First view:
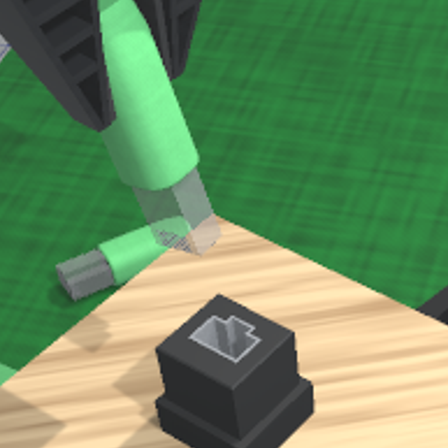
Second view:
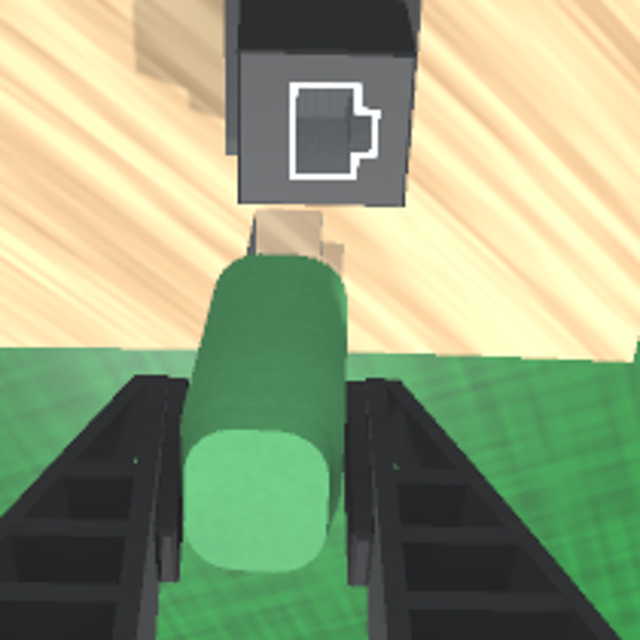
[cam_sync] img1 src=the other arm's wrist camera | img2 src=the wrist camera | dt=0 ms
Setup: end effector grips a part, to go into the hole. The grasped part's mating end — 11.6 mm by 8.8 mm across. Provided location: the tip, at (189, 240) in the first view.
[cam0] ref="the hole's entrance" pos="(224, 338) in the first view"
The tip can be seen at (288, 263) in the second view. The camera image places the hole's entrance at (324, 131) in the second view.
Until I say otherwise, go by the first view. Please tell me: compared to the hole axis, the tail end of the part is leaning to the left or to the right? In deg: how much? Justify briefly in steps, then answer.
Tip at (189, 240)
30 mm back along its center line: (128, 93)
If it were straight, that would be at (163, 97)
The difference has a component of 34.3 px to the left
At about 5.98 px/mm, that's 34.3 / 5.98 = 5.7 mm
Its tail end leans asin(5.7 / 30) = 11° that way, so its tip points to the right
Answer: Left, 11°

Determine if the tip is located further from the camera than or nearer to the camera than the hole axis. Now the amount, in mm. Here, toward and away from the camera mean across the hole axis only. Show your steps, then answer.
The first view: tip at (189, 240), hole at (224, 338)
The second view: tip at (288, 263), hole at (324, 131)
Let g be the gap along the axis, d the offset away from the first view's camera, and s the offset to the right in the first view
s ≈ -3.5 mm
In the first view it looks 18.8 mm out along the axis: 0.73 g + 0.69 d + 0.01 s = 18.8
In the second view it looks 13.0 mm out along the axis: 0.48 g - 0.59 d + 0.65 s = 13.0
Solving: g = 28.4 mm, d = -2.8 mm
Answer: Nearer, 2.8 mm

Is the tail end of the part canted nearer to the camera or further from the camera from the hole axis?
Further

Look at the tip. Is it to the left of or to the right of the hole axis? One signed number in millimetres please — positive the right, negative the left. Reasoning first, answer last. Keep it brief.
Tip at (189, 240), hole at (224, 338)
Gap along the axis ≈ 28.6 mm
Pushed straight in, it lands at (210, 350)
Its miss has a component of 16.6 px to the left
Scale that way ≈ 4.79 px/mm
Offset = 16.6 / 4.79 = 3.5 mm
Answer: -3.5
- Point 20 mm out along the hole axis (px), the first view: (212, 264)
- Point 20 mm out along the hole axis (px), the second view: (329, 221)
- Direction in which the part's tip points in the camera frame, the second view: [0.10, -0.56, 0.82]
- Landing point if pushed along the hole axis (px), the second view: (286, 129)
